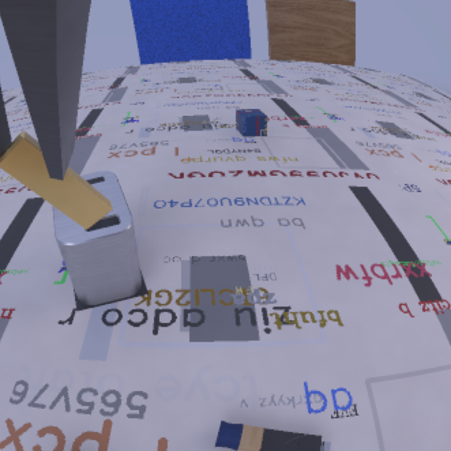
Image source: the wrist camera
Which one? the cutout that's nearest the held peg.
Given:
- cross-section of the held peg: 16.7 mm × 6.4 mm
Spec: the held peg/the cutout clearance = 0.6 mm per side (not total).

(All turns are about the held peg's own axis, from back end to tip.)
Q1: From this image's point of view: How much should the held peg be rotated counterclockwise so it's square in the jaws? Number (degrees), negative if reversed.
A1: -27.6
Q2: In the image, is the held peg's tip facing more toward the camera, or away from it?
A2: Away
